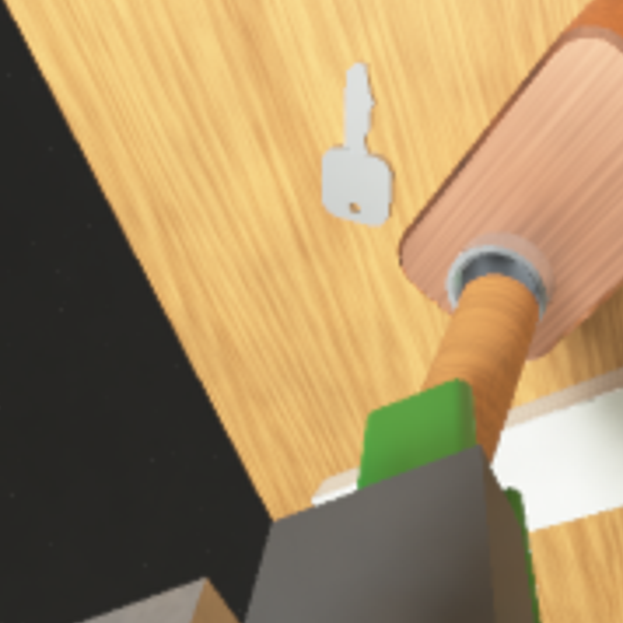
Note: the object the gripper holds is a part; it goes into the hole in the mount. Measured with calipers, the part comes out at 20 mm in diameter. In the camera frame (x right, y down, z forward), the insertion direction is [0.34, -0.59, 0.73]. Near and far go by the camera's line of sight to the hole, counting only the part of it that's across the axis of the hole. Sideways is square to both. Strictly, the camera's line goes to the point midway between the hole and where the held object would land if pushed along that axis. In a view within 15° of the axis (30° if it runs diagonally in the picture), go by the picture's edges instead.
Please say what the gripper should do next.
Tilt the part's rear end 6° left and 5° towards the camera, pivoting on its leading end. Shift the part 2.7 mm left and 2.5 mm away from the camera. Then guide it straight in.
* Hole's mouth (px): (495, 293)
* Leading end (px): (499, 308)
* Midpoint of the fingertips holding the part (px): (446, 458)
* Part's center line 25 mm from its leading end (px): (474, 375)
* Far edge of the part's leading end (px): (483, 334)
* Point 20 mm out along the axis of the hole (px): (471, 334)
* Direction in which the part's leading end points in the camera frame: [0.27, -0.69, 0.67]
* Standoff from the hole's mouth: 8.6 mm
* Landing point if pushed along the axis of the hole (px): (509, 291)
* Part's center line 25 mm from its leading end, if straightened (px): (467, 363)
